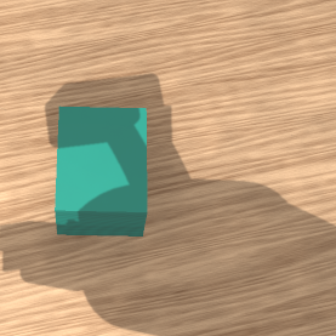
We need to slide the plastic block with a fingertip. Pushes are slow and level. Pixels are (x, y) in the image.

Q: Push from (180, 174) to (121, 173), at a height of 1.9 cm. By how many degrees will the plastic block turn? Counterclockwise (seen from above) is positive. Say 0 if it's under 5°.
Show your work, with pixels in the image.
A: In the image, it goes mostly left.
The center of mass is at (101, 172).
The push's line passes through the center of mass.
Pushing left, through the center of mass, slides it with almost no turn.
Answer: 0
